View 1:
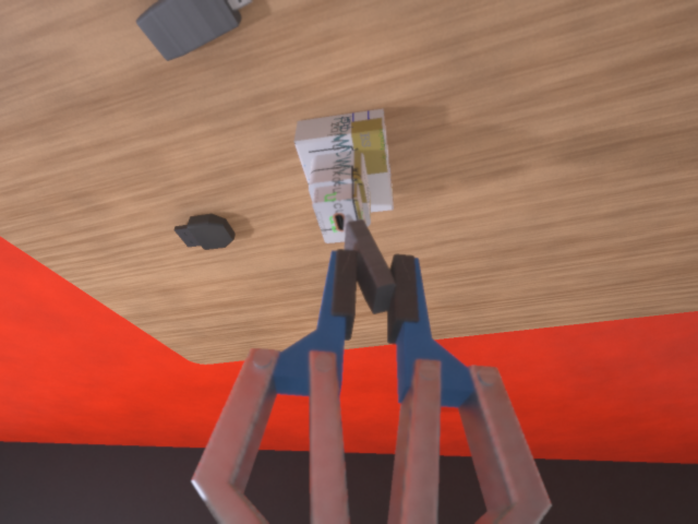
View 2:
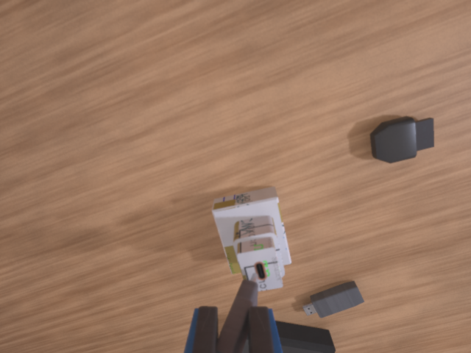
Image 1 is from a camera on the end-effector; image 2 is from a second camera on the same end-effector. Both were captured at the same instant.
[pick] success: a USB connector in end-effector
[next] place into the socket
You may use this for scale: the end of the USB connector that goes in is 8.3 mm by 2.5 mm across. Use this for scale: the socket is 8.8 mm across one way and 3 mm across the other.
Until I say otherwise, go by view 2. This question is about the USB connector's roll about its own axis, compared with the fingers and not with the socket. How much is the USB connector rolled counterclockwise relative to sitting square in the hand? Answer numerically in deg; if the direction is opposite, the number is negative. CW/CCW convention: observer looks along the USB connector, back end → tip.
1
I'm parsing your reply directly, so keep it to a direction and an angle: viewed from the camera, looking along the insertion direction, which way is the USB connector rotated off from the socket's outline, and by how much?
clockwise 15°
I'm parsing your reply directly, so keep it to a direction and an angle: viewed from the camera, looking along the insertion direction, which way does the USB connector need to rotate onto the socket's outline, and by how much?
counterclockwise 15°
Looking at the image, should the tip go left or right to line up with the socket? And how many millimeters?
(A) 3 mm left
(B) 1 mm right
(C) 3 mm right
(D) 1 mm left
C
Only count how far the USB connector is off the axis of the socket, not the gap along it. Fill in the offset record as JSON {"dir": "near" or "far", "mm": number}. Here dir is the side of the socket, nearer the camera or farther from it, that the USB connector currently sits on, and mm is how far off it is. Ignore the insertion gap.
{"dir": "far", "mm": 2}
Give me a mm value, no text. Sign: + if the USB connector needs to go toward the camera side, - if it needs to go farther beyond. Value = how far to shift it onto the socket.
2
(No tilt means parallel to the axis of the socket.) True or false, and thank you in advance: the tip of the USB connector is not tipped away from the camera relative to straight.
True
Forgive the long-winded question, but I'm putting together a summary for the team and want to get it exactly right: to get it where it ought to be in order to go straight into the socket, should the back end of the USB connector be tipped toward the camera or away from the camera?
Toward
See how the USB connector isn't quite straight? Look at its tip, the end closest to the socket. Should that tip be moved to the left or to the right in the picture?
Left
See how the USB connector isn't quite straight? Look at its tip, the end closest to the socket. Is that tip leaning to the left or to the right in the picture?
Right
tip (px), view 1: (347, 222)
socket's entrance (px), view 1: (340, 222)
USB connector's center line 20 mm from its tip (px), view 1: (365, 262)
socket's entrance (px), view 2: (260, 271)
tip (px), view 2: (255, 279)
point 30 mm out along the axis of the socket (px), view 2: (266, 333)
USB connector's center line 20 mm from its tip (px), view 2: (239, 320)
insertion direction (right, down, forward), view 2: [0.03, -0.36, 0.93]
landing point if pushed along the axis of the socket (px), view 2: (255, 275)
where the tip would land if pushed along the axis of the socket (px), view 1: (347, 217)
